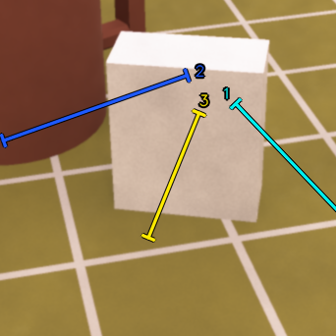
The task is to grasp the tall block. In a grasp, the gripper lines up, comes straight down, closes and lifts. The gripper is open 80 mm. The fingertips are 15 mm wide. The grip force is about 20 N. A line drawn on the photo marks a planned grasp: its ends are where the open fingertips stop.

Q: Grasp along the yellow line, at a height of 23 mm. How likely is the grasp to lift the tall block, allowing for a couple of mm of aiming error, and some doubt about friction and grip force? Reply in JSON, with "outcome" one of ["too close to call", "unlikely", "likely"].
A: {"outcome": "likely"}
